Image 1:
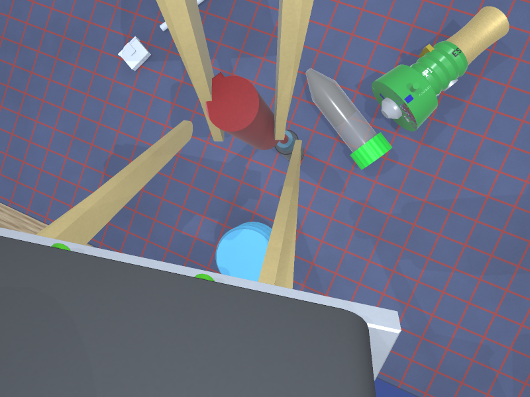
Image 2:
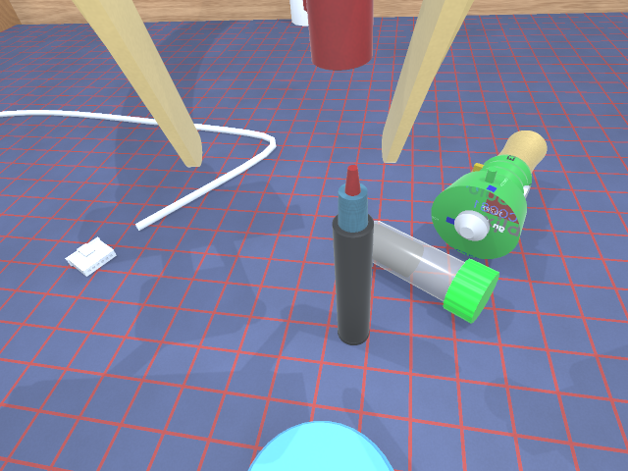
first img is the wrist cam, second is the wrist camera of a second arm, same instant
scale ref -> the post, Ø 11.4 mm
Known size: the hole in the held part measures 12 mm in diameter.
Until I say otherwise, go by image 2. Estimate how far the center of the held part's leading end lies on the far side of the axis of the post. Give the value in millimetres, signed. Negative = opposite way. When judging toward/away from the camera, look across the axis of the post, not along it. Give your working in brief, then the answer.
Leading end at (341, 58), post at (352, 167)
Gap along the axis ≈ 37.6 mm
Pushed straight on, it lands at (344, 175)
Its miss has a component of 7.5 px closer to the camera
Scale that way ≈ 1.78 px/mm
Offset = 7.5 / 1.78 = 4.2 mm
So: -4.2
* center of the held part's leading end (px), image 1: (264, 132)
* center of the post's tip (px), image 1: (281, 136)
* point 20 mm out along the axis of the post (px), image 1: (277, 130)
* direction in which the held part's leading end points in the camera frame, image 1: [0.17, -0.04, 0.98]
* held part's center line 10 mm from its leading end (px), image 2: (340, 16)
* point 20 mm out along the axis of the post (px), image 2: (352, 112)
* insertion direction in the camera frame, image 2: [0.07, 0.71, 0.70]
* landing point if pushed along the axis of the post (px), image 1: (275, 142)
